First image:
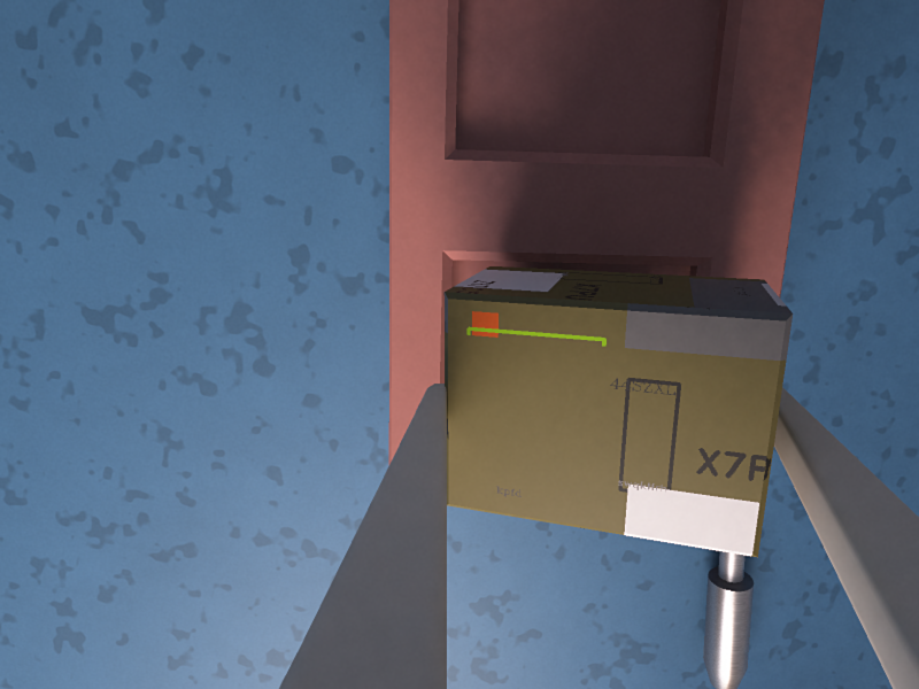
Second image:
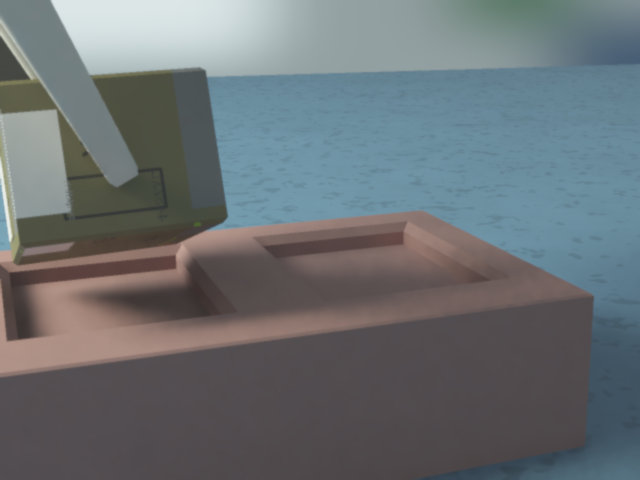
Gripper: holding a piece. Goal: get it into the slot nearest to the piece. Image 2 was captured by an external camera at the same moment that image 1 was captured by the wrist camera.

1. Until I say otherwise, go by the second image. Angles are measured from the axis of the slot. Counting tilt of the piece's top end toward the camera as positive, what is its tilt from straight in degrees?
-18°
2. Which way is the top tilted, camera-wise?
Away from the camera.
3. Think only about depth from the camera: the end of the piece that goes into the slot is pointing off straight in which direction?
Toward the camera
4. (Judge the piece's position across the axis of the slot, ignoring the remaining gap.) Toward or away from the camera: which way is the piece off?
Toward the camera
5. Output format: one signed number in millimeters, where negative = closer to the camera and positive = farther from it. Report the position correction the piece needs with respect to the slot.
5.9
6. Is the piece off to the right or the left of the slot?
It's off to the right.
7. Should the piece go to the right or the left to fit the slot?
It should go to the left.
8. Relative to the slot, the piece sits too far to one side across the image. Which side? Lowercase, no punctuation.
right
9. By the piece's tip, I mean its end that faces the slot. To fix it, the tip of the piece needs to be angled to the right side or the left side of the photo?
It needs to be angled to the left side.
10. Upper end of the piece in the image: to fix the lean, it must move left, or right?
right
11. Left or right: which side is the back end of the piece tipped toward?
Left
